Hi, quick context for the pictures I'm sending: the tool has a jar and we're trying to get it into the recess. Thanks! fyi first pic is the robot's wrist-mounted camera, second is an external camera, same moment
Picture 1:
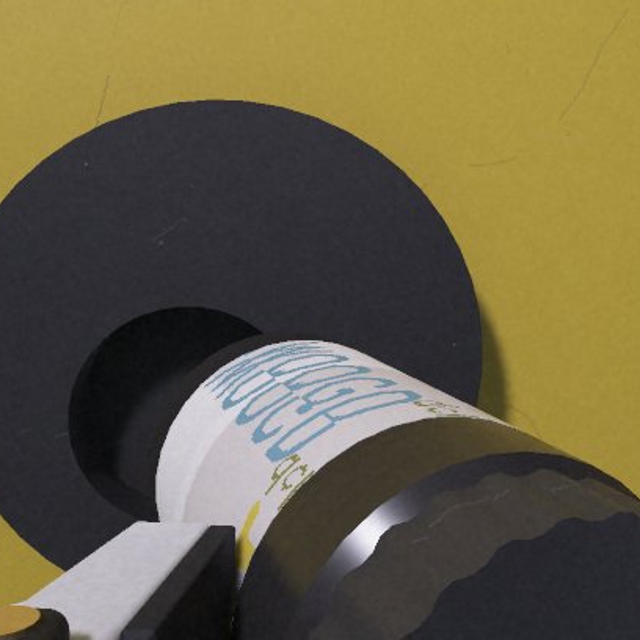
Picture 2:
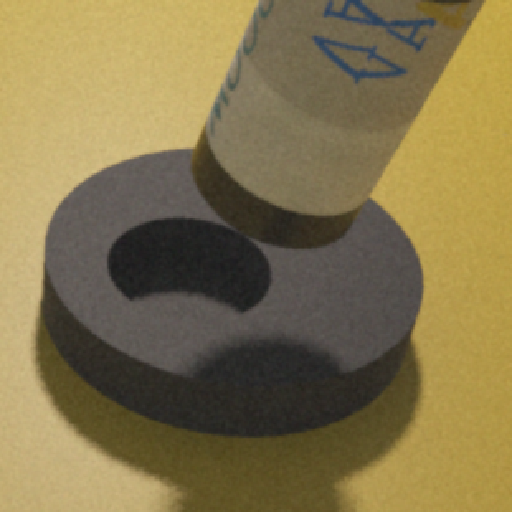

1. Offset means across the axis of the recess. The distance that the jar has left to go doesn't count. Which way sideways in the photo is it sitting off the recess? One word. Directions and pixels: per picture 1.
right
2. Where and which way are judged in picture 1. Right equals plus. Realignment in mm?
-16.5 mm
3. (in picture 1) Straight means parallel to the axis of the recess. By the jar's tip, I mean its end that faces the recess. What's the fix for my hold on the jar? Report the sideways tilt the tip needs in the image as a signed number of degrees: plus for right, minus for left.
14°
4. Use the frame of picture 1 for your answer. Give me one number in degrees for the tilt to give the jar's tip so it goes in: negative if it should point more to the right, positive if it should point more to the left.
-14°
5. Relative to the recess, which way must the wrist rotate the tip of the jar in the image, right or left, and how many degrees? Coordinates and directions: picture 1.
Right, 14 degrees
